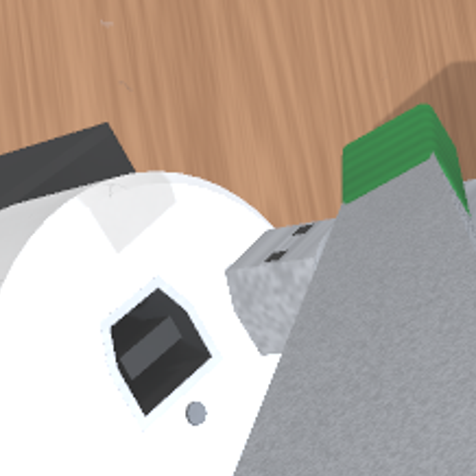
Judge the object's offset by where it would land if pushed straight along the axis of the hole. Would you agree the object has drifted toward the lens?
No
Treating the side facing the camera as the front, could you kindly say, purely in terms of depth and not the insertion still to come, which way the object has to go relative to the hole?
Toward the front
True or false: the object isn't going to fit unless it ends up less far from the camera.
True
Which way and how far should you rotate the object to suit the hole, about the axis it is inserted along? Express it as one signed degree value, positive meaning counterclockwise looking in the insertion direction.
-3°
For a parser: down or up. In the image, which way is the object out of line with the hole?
up
